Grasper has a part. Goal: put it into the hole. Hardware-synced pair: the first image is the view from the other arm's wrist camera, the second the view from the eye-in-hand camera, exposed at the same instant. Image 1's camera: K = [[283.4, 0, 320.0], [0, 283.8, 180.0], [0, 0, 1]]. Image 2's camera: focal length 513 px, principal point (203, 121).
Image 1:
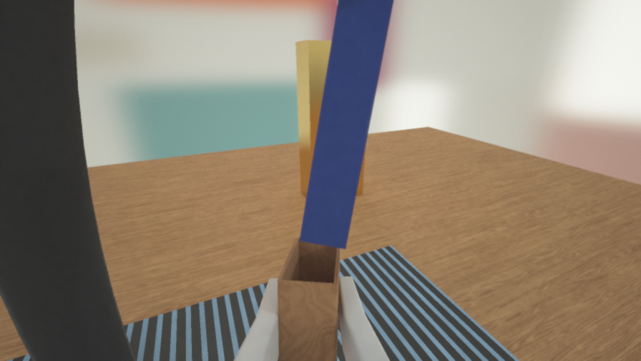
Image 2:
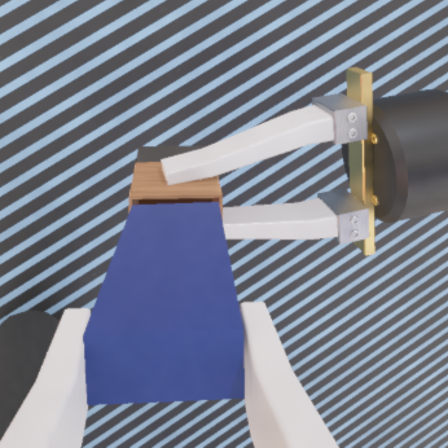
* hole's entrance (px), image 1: (313, 257)
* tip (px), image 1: (324, 228)
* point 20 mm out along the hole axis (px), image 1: (313, 213)
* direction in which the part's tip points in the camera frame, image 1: [-0.16, 0.97, 0.18]
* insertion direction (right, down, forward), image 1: [-0.01, 0.98, 0.20]
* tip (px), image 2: (176, 223)
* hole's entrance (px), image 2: (176, 218)
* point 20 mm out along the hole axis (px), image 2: (176, 240)
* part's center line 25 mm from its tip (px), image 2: (174, 245)
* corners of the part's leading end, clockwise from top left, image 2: (132, 205), (218, 202), (219, 241), (134, 244)
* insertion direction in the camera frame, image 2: [-0.06, -0.28, 0.96]
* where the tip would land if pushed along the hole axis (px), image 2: (175, 208)
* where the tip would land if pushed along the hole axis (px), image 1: (324, 257)
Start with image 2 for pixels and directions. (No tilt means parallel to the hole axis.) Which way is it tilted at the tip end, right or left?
right
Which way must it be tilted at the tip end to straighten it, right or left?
left
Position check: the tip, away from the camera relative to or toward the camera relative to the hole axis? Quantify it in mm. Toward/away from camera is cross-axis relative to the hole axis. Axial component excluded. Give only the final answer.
5 mm toward
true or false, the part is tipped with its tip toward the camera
false
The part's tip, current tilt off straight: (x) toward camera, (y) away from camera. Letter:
y
